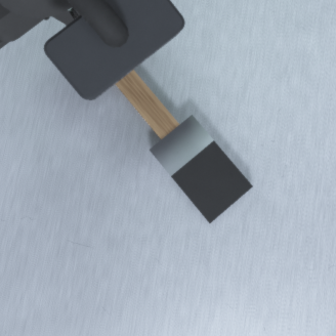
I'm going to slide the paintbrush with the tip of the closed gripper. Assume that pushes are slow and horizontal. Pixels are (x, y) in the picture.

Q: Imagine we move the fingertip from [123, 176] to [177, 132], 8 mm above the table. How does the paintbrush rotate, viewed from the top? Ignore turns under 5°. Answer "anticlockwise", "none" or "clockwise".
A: none
